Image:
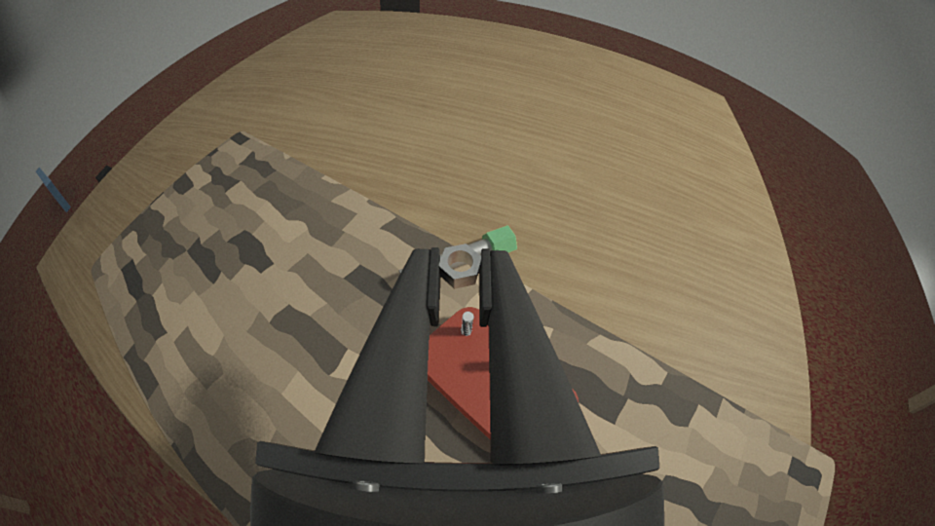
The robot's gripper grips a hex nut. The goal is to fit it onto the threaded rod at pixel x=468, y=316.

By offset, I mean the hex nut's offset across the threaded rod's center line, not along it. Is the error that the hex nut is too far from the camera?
No

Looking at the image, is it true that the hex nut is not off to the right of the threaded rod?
Yes

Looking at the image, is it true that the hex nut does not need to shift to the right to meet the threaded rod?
No

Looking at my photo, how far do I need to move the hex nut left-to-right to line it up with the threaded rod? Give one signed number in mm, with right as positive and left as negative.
+4.3 mm
